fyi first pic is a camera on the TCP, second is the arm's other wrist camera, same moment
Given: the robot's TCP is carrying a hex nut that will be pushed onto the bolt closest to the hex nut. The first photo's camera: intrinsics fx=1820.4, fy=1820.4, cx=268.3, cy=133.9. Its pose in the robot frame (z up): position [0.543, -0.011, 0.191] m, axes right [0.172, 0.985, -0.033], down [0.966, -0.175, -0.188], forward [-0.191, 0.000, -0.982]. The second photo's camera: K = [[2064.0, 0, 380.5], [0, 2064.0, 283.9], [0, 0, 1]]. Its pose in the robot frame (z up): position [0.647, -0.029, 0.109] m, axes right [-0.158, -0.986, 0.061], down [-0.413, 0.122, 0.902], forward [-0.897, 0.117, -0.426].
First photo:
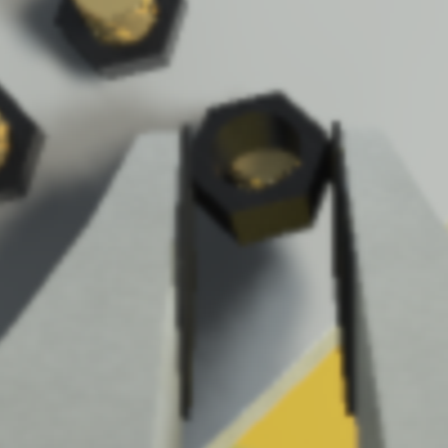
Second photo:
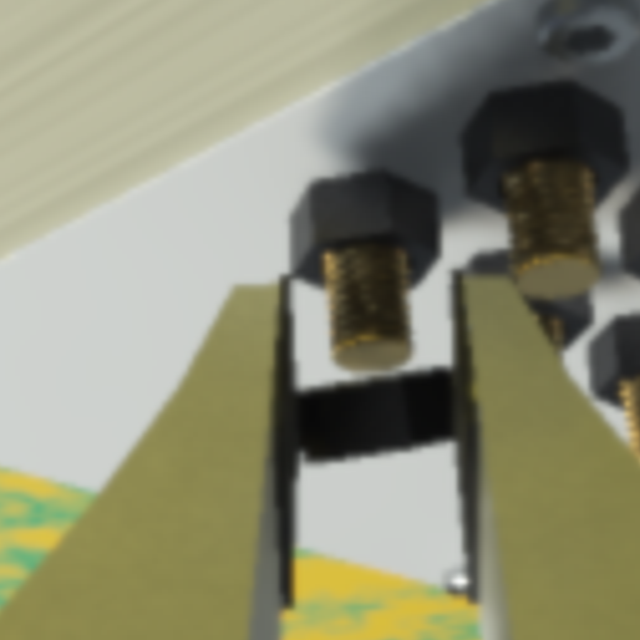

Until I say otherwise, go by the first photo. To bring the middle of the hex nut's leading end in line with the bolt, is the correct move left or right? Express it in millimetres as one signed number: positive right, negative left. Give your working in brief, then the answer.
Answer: Leading end at (265, 186), bolt at (262, 144)
Gap along the axis ≈ 3.0 mm
Pushed straight on, it lands at (266, 192)
Its miss has a component of 4.4 px right
Scale that way ≈ 12.92 px/mm
Offset = 4.4 / 12.92 = 0.3 mm
Final answer: -0.3
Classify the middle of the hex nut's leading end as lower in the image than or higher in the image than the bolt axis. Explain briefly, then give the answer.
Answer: Leading end at (265, 186), bolt at (262, 144)
Gap along the axis ≈ 3.0 mm
Pushed straight on, it lands at (266, 192)
Its miss has a component of 48.4 px down in the image
Scale that way ≈ 12.74 px/mm
Offset = 48.4 / 12.74 = 3.8 mm
Final answer: lower
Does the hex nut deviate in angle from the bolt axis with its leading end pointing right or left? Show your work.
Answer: Leading end at (265, 186)
10 mm back along its center line: (245, 112)
If it were straight, that would be at (260, 163)
The difference has a component of 15.6 px left
At about 14.15 px/mm, that's 15.6 / 14.15 = 1.1 mm
Its tail end leans asin(1.1 / 10) = 6° that way, so its leading end points right
Final answer: right
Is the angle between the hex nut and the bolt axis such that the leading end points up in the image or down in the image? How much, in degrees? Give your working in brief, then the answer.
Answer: Leading end at (265, 186)
10 mm back along its center line: (245, 112)
If it were straight, that would be at (260, 163)
The difference has a component of 53.5 px up in the image
At about 13.92 px/mm, that's 53.5 / 13.92 = 3.8 mm
Its tail end leans asin(3.8 / 10) = 22° that way, so its leading end points down in the image
Final answer: down, 22 degrees
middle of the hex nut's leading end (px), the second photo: (370, 376)
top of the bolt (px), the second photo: (372, 358)
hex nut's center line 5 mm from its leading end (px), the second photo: (382, 450)
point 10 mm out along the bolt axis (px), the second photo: (381, 494)
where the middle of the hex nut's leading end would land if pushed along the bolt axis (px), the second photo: (368, 336)
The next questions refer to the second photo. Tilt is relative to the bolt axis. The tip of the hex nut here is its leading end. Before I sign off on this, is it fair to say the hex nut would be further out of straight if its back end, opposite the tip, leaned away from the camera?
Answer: Yes
